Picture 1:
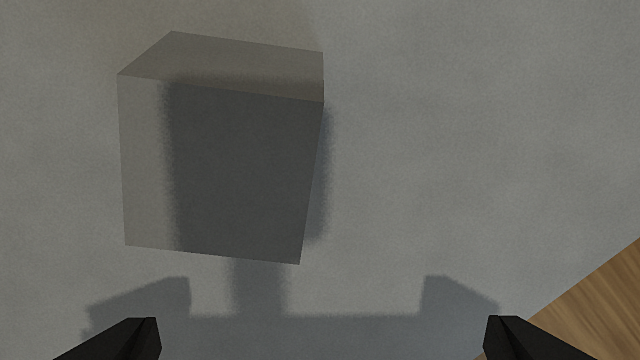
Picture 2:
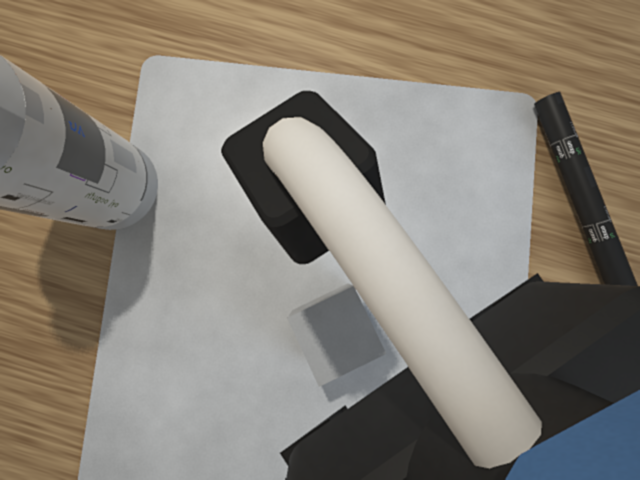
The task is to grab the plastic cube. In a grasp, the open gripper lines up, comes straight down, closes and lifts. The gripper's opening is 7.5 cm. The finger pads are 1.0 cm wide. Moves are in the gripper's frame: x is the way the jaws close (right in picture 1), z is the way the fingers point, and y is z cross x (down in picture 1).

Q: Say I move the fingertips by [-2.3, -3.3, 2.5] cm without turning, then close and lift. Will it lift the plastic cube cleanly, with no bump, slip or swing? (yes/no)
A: yes

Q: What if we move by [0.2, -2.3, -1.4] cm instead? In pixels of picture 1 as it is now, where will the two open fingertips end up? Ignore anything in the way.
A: [127, 298] and [534, 296]
